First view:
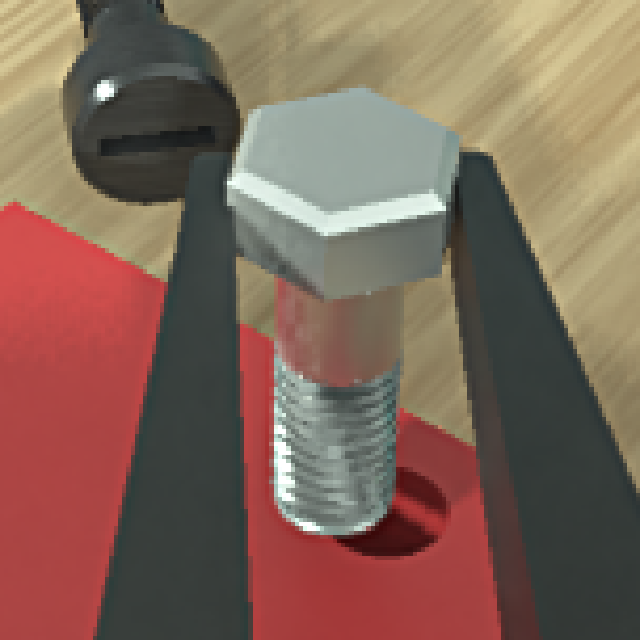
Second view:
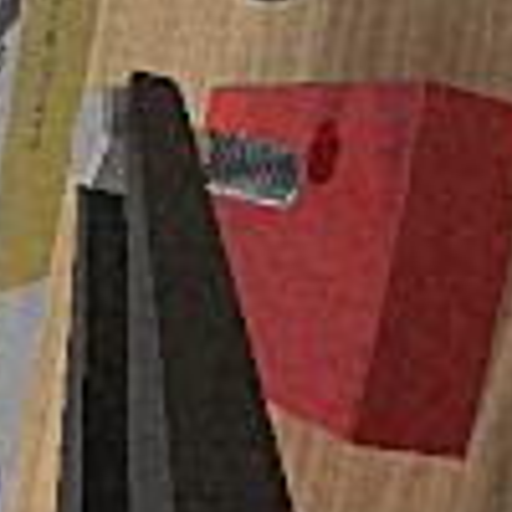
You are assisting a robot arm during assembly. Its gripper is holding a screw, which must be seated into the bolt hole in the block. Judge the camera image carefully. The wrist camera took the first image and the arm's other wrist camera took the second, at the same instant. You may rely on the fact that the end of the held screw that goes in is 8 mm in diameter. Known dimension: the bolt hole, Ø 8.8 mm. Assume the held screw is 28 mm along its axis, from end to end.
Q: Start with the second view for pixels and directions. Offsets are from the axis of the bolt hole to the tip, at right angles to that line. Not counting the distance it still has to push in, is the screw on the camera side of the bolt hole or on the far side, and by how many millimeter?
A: On the far side, 1 mm.

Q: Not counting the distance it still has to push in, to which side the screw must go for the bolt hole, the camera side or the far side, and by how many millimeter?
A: To the camera side, 1 mm.

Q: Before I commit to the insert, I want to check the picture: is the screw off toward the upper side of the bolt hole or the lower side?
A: It's off toward the lower side in the picture.

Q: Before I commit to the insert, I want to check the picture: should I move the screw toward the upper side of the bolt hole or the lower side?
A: Move it toward the upper side in the picture.
